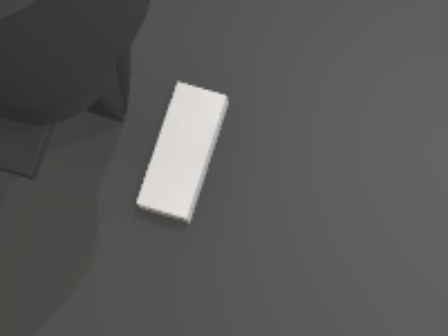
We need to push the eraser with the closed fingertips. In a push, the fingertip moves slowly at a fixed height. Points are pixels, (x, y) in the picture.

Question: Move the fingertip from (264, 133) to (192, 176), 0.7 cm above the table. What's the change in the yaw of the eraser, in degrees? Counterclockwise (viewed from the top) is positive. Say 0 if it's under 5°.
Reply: -15
